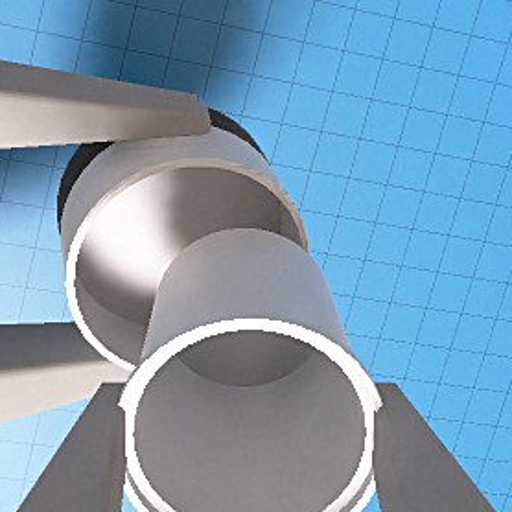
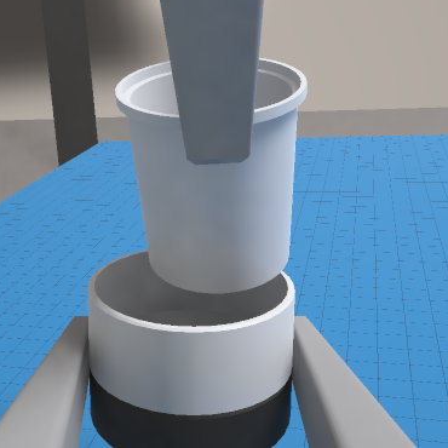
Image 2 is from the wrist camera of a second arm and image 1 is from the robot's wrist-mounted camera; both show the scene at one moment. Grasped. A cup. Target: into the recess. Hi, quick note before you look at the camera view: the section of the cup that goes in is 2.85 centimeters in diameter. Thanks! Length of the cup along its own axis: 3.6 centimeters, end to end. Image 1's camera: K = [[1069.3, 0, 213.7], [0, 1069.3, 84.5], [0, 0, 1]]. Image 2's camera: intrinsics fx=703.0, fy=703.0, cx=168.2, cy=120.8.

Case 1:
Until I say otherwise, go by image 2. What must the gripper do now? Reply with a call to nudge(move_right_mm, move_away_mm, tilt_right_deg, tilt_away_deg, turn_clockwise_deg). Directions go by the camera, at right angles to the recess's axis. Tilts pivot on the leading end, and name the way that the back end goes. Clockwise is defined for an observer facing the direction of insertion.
nudge(-5.5, -8.2, 3, 11, 0)
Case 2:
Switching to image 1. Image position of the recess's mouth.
[191, 273]
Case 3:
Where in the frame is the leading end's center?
[243, 310]
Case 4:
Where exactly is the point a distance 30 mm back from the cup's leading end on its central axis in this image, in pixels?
[248, 415]
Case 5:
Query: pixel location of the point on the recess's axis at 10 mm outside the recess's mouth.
[202, 305]
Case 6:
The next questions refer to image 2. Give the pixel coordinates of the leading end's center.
[218, 251]
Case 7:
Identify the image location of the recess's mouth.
[190, 281]
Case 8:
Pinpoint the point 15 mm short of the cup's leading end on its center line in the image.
[215, 186]
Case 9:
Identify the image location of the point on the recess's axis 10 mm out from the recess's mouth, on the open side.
[191, 232]
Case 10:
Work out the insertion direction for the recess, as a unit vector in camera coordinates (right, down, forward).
[0.00, 0.98, 0.18]
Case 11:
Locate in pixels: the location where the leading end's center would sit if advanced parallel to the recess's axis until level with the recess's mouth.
[218, 266]
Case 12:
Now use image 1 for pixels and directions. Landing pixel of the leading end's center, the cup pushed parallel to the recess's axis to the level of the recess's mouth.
[239, 300]
